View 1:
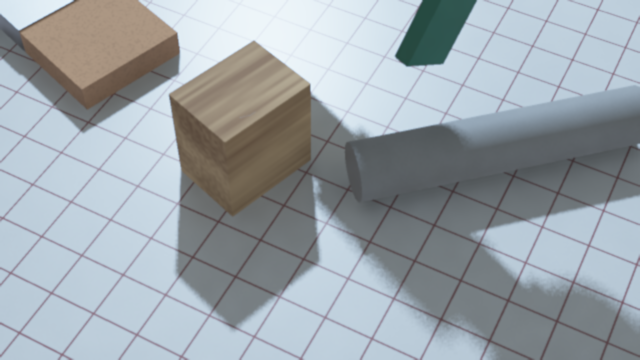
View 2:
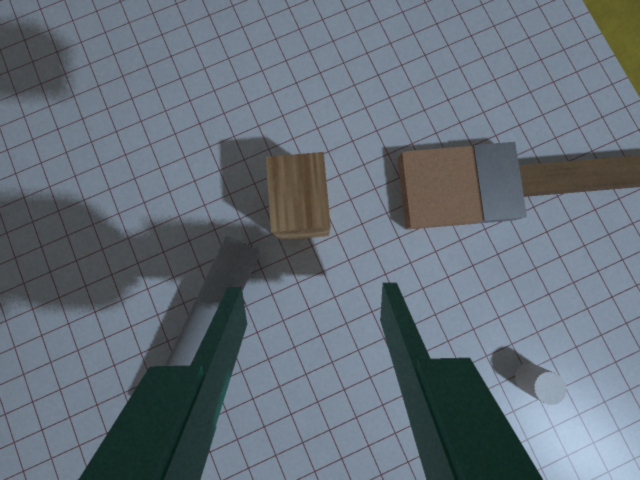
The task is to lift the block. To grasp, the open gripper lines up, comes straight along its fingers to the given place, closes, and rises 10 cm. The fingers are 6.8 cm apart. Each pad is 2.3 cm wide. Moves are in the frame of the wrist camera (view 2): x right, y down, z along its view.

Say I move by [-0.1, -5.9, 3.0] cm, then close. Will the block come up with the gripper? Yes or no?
Yes

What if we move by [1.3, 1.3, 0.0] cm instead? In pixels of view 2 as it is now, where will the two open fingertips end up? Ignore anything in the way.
[271, 331] and [407, 327]
